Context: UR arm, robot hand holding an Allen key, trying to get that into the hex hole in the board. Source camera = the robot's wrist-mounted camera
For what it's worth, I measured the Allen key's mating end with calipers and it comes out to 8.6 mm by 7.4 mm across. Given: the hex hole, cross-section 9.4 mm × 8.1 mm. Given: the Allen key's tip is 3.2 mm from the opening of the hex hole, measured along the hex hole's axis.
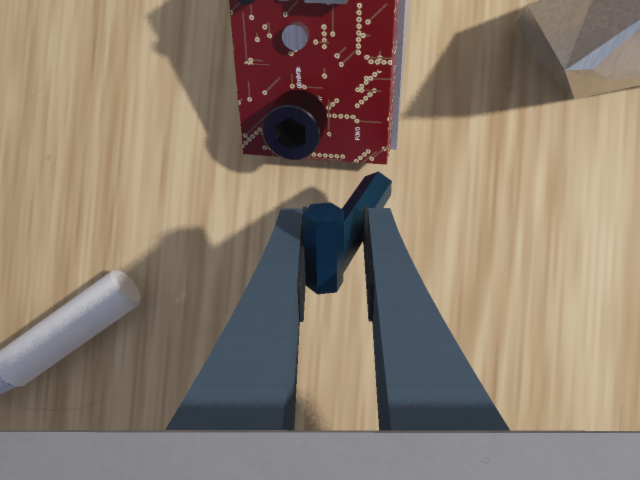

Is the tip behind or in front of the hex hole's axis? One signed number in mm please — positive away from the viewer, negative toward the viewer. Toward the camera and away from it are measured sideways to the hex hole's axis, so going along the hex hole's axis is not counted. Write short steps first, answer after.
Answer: Tip at [378, 184], hex hole at [290, 133]
Gap along the axis ≈ 3.2 mm
Pushed straight in, it lands at [379, 179]
Its miss has a component of 11.8 px away from the viewer
Scale that way ≈ 3.32 px/mm
Offset = 11.8 / 3.32 = 3.6 mm
Answer: 3.6
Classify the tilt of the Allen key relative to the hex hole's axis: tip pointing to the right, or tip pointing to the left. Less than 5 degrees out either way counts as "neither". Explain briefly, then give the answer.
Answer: Tip at [378, 184]
30 mm back along its center line: [339, 243]
If it were straight, that would be at [364, 248]
The difference has a component of 24.2 px to the left
At about 4.36 px/mm, that's 24.2 / 4.36 = 5.6 mm
Its rear end leans asin(5.6 / 30) = 11° that way, so its tip points to the right
Answer: Right
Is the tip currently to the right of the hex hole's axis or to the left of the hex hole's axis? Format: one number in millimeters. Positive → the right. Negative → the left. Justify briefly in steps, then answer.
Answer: Tip at [378, 184], hex hole at [290, 133]
Gap along the axis ≈ 3.2 mm
Pushed straight in, it lands at [379, 179]
Its miss has a component of 99.3 px to the right
Scale that way ≈ 3.73 px/mm
Offset = 99.3 / 3.73 = 26.6 mm
Answer: 26.6
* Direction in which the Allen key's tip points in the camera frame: [0.37, -0.52, 0.77]
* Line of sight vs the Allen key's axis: 32 degrees
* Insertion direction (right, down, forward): [0.18, -0.55, 0.81]
